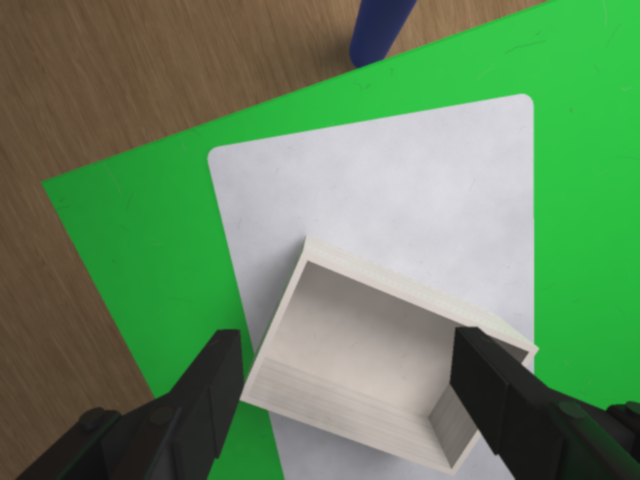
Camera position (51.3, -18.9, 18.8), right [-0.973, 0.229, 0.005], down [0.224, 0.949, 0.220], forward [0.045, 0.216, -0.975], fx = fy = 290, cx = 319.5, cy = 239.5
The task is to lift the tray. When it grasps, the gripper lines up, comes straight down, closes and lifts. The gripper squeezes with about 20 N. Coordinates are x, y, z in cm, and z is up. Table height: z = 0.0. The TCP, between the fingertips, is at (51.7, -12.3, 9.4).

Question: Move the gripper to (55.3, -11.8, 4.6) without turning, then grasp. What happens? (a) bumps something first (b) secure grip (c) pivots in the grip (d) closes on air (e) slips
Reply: d

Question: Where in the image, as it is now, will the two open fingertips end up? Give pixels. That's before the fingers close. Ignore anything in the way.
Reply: (203, 324) and (347, 323)
